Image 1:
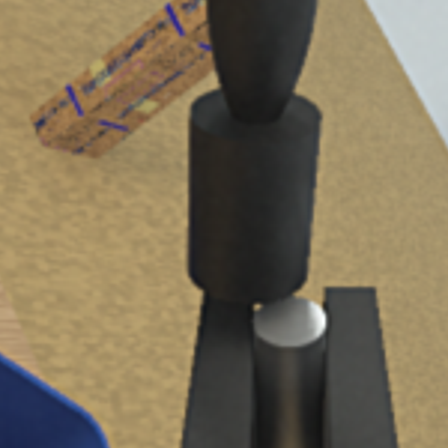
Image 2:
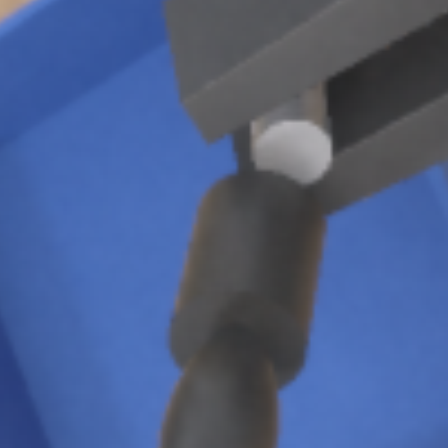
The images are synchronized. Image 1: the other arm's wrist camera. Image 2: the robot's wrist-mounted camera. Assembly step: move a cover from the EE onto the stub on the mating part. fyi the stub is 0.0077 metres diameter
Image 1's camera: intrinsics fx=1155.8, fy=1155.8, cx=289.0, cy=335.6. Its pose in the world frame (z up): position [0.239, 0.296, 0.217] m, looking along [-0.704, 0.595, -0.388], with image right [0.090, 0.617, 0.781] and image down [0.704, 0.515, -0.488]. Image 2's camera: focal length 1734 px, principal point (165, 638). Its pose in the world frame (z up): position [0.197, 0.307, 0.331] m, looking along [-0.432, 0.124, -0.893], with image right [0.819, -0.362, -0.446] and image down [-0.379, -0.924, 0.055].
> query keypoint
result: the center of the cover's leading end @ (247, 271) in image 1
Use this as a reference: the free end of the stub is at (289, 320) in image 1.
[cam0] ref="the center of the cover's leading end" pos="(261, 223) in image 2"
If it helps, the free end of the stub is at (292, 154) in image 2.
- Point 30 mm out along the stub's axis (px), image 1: (289, 76)
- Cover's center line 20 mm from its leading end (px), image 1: (256, 101)
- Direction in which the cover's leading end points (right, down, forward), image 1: [-0.06, 0.80, 0.59]
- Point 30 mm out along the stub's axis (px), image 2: (312, 353)
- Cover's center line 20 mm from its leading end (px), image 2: (235, 354)
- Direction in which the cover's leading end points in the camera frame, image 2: [0.16, -0.76, 0.63]
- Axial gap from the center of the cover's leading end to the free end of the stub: 2 mm
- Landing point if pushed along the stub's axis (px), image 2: (260, 213)
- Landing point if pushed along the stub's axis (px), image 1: (248, 283)
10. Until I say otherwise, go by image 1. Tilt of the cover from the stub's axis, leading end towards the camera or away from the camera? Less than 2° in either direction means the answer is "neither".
Towards
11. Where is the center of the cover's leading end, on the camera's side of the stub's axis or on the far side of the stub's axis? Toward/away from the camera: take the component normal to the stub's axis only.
Far side
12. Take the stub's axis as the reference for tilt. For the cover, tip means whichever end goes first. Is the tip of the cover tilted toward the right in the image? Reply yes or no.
no
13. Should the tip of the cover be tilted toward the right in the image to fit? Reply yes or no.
yes
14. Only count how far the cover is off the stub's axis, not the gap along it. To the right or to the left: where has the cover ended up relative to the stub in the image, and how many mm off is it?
To the left, 4 mm
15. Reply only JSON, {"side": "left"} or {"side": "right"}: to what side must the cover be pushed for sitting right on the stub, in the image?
{"side": "right"}
